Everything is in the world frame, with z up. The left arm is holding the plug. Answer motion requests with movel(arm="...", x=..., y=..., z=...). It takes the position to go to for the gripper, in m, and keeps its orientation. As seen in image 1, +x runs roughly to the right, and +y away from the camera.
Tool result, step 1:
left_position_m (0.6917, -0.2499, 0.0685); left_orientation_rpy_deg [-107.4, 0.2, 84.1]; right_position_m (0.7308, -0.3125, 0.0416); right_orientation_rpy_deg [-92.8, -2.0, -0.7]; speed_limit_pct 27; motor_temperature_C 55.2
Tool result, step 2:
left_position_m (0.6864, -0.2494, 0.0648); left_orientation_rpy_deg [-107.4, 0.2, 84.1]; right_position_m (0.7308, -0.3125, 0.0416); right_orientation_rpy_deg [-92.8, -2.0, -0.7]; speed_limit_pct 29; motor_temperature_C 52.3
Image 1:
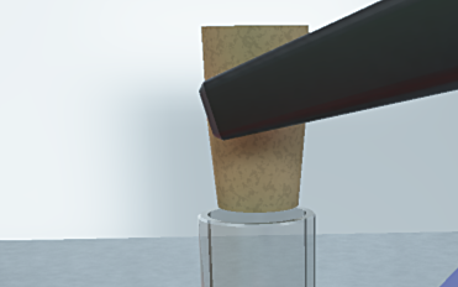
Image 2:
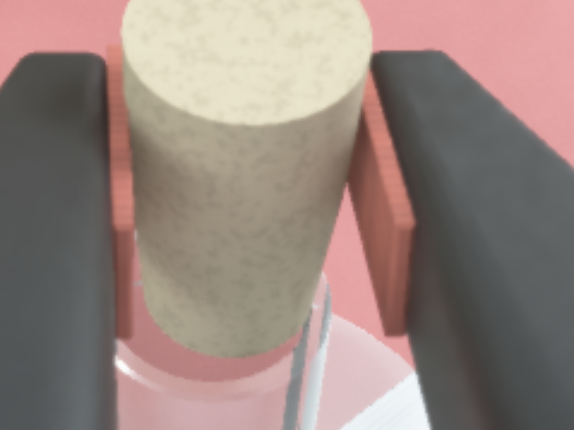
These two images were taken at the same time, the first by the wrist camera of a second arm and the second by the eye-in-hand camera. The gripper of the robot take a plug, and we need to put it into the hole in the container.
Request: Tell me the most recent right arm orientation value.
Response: [-92.8, -2.0, -0.7]
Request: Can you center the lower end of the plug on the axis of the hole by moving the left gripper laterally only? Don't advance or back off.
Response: movel(arm="left", x=0.6862, y=-0.2510, z=0.0648)
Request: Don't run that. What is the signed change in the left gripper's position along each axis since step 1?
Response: (-0.0053, 0.0005, -0.0037)
